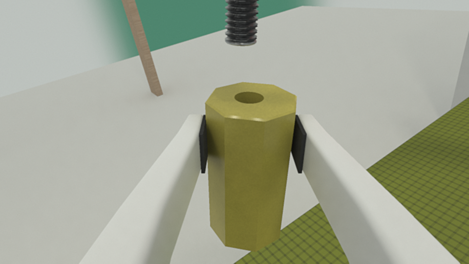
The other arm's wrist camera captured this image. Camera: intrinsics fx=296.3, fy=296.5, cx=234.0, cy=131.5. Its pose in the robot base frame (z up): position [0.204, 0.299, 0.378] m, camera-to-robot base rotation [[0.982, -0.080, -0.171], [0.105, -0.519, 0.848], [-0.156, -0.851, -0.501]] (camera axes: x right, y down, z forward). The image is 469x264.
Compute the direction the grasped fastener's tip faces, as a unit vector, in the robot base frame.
[-0.18, -0.02, -0.98]

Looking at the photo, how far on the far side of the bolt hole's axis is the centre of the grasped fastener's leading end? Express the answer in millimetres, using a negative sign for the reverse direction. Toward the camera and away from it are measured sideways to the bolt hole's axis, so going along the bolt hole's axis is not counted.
-7

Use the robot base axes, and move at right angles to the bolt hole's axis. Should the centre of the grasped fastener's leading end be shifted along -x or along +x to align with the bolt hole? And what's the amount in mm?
+x, 3 mm

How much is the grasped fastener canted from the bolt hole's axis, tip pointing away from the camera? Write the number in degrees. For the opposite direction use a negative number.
0

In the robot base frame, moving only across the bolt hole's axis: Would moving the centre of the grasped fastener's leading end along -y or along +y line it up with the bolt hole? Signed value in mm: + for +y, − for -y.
7
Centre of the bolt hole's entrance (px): (249, 97)
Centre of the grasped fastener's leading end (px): (240, 42)
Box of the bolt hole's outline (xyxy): [234, 91, 263, 103]
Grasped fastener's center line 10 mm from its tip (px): (241, 13)
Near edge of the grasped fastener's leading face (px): (240, 46)
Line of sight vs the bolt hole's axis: 66 deg
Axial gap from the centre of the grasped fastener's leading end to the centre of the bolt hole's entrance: 25 mm
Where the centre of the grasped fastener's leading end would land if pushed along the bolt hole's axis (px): (239, 104)
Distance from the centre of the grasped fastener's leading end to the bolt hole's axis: 8 mm
